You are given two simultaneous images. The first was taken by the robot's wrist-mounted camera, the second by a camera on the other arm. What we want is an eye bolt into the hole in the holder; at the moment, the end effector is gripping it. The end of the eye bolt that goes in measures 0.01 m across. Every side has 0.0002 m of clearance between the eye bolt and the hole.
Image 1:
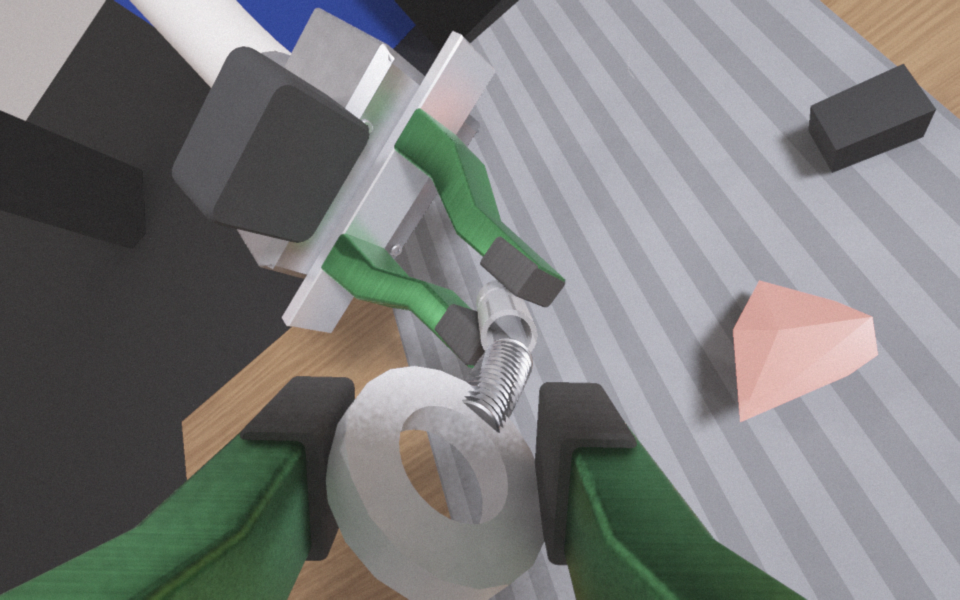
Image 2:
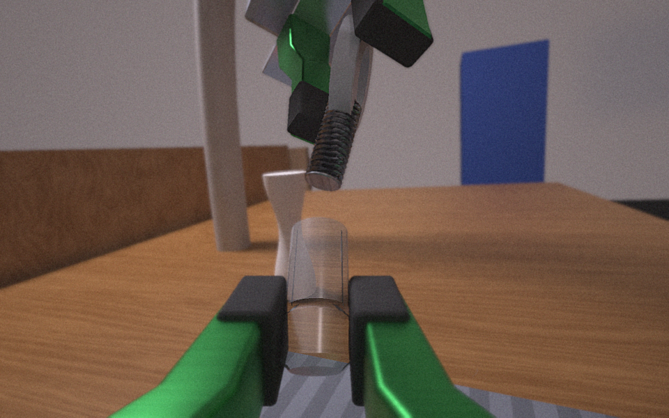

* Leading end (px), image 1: [509, 359]
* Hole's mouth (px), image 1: [509, 336]
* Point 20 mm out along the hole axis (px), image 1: [520, 374]
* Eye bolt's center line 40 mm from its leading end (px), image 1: [426, 501]
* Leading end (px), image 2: [322, 183]
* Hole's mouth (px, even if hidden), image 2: [319, 232]
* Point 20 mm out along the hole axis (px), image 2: [321, 169]
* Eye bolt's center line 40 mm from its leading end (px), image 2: [357, 63]
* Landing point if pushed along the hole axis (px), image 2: [321, 229]
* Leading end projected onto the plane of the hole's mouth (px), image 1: [503, 334]
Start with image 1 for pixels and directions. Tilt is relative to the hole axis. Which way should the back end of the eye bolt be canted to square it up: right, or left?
It should be canted right.
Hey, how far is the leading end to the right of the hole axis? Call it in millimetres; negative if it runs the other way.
-1
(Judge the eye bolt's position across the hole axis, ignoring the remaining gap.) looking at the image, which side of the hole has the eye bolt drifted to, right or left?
left
